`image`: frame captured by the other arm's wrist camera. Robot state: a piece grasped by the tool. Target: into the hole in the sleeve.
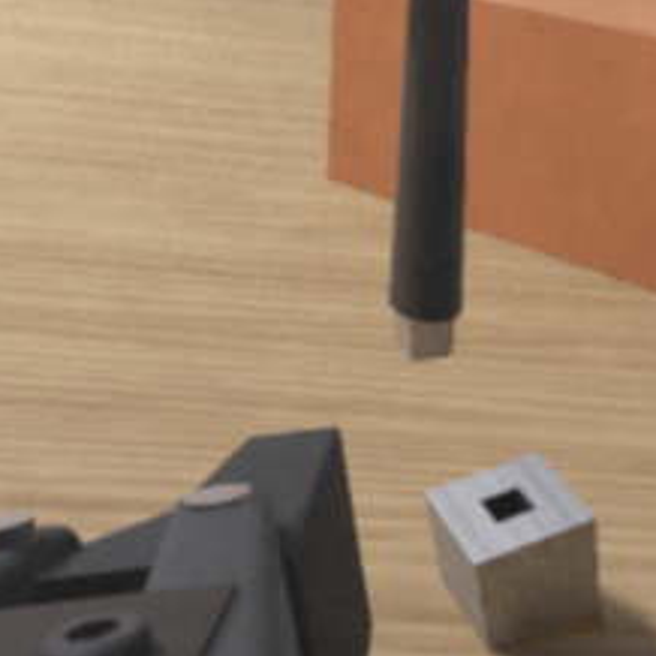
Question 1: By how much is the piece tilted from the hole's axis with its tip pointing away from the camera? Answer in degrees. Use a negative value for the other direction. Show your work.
If it were straight, the piece would be seen about 61° from end-on
It's seen about 65° from end-on
Its tail end leans 65 - 61 = 4° away from the camera, so its tip points towards the camera
So: -4
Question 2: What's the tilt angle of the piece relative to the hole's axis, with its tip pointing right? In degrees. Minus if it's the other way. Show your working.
Tip at (423, 351)
20 mm back along its center line: (432, 139)
If it were straight, that would be at (387, 146)
The difference has a component of 45.8 px right
At about 11.52 px/mm, that's 45.8 / 11.52 = 4.0 mm
Its tail end leans asin(4.0 / 20) = 12° that way, so its tip points left
So: -12
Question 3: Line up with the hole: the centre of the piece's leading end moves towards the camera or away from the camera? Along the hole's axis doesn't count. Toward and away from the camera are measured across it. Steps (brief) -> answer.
Tip at (423, 351), hole at (507, 504)
Gap along the axis ≈ 22.5 mm
Pushed straight in, it lands at (453, 525)
Its miss has a component of 12.1 px towards the camera
Scale that way ≈ 5.39 px/mm
Offset = 12.1 / 5.39 = 2.2 mm
So: away
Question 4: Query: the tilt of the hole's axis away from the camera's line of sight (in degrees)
52 degrees
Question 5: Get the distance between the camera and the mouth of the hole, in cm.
11.7 cm
